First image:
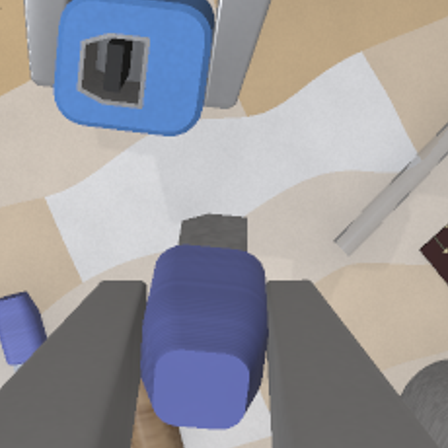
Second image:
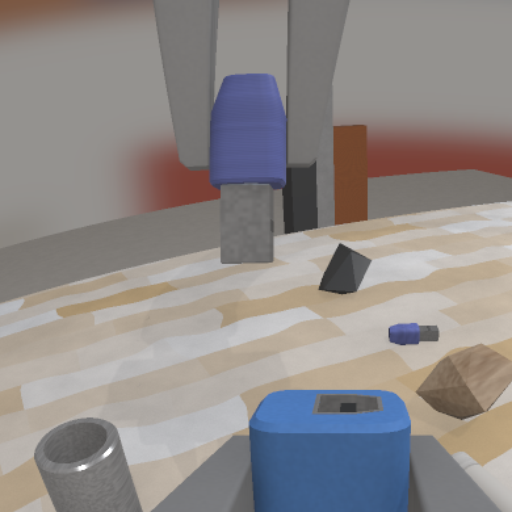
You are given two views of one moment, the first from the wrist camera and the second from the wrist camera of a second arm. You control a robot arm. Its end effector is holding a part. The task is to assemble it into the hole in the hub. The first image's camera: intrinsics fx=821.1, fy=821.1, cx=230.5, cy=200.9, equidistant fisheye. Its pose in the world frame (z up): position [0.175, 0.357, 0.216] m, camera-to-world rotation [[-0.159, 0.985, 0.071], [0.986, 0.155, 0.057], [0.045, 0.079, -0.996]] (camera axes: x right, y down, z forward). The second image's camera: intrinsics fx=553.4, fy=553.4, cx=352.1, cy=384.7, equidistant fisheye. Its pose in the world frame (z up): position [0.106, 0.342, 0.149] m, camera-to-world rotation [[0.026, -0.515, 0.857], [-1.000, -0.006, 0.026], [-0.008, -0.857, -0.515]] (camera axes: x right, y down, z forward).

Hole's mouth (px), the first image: (112, 69)
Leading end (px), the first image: (211, 244)
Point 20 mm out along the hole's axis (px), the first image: (86, 109)
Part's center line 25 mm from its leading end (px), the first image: (202, 363)
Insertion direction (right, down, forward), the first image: [0.00, -0.37, 0.93]
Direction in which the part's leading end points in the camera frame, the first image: [0.01, -0.37, 0.93]
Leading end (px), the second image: (248, 263)
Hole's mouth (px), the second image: (348, 403)
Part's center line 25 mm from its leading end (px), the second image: (249, 106)
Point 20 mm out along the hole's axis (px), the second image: (348, 250)
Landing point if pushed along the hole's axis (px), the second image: (252, 378)
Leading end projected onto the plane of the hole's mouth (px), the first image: (215, 188)
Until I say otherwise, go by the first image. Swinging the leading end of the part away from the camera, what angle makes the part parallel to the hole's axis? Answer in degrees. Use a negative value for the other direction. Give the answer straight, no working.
0
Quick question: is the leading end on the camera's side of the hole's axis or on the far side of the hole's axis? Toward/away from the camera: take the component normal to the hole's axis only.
Far side
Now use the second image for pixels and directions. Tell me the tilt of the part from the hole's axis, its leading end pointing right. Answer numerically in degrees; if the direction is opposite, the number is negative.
0
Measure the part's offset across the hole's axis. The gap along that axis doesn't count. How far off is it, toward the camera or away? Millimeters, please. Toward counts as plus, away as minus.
-16.2 mm
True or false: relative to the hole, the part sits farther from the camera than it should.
True
